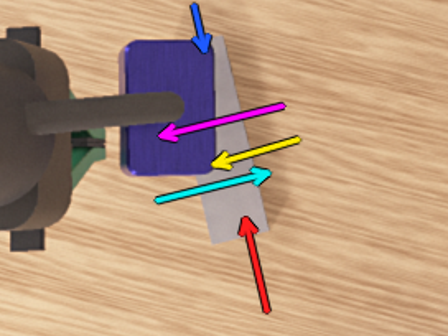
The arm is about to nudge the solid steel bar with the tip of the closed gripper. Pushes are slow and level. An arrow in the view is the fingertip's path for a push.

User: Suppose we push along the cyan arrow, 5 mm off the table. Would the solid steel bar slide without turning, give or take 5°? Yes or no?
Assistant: No

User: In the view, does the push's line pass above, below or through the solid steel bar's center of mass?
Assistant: Below it

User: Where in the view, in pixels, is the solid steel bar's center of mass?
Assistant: (218, 139)
